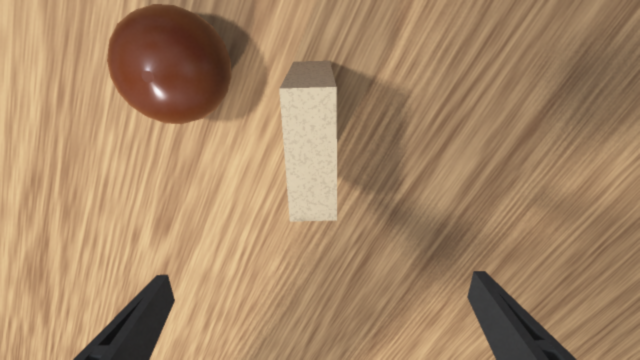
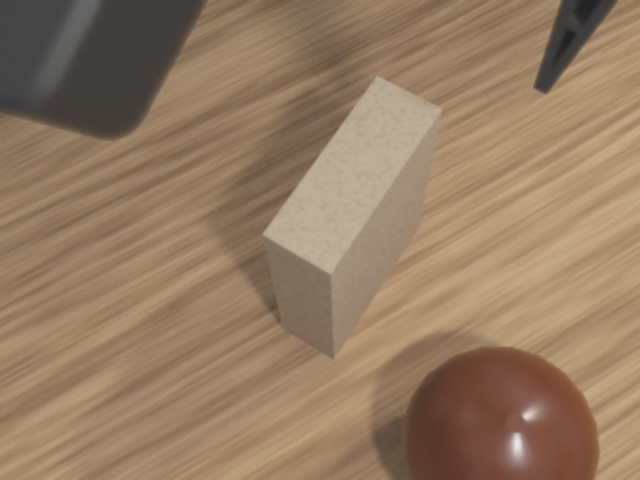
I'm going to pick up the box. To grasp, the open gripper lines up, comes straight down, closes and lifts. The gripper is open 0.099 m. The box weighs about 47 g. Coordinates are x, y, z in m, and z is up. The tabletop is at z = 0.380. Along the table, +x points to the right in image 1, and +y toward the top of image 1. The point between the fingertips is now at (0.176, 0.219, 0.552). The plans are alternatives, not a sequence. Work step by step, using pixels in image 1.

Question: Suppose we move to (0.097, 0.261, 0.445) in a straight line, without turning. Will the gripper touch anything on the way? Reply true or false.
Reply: Path of the gripper's tip: (321, 286) to (179, 92)
Height above the table: 0.172 m to 0.065 m
After 0.095 m, a finger hits the box at (318, 143).
Answer: true

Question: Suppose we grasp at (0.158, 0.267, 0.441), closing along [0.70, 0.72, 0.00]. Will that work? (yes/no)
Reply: Open fingertips: (233, 139) and (351, 8)
Their height above the table: 0.061 m
Way in: clear.
The fingers overlap it by 0.038 m from their tips.
They meet a corner or a slope.
That's too steep for friction to hold.
Answer: no

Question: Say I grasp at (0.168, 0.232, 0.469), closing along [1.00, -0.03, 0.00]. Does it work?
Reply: Open fingertips: (212, 153) and (397, 158)
Their height above the table: 0.089 m
Way in: clear.
The fingers overlap it by 0.010 m from their tips.
Width at the pads: 0.026 m
Once gripped, the pads press on it head-on.
Weight: about 47 g
Center of mass: (312, 130), 0.002 m horizontally from the middle of where it's gripped
The pads can hold that.
Answer: Yes.

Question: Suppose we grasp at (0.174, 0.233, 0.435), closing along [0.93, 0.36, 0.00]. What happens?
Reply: Open fingertips: (246, 161) and (394, 106)
Their height above the table: 0.055 m
Way in: clear.
The fingers overlap it by 0.044 m from their tips.
Width at the pads: 0.034 m
Once gripped, the pads press on it head-on.
Weight: about 47 g
Center of mass: (312, 130), 0.002 m horizontally from the middle of where it's gripped
The pads can hold that.
Answer: It's held firmly, and lifts cleanly.

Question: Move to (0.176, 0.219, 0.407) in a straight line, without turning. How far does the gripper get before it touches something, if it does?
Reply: Path of the gripper's tip: (321, 286) to (319, 139)
Height above the table: 0.172 m to 0.027 m
Nothing is in the way.
Answer: All the way

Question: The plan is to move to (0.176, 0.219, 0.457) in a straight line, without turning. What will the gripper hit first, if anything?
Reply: Path of the gripper's tip: (321, 286) to (319, 168)
Height above the table: 0.172 m to 0.077 m
Nothing is in the way.
Answer: Nothing
